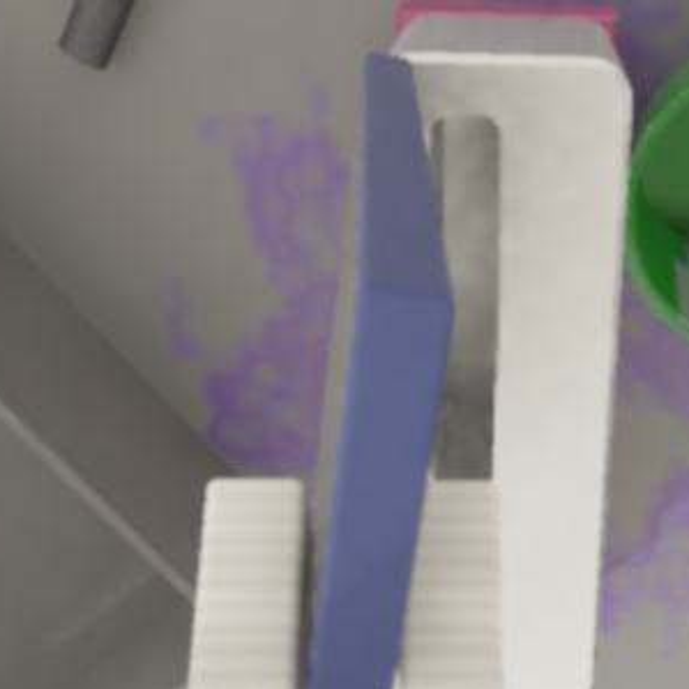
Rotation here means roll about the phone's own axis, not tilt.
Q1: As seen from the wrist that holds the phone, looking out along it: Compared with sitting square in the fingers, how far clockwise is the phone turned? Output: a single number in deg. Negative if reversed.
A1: 9
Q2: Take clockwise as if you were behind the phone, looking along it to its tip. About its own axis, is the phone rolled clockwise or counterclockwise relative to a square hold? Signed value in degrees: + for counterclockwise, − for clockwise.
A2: -9
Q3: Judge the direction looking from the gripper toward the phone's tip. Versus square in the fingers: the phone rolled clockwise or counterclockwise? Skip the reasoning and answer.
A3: clockwise
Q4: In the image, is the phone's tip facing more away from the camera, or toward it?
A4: away
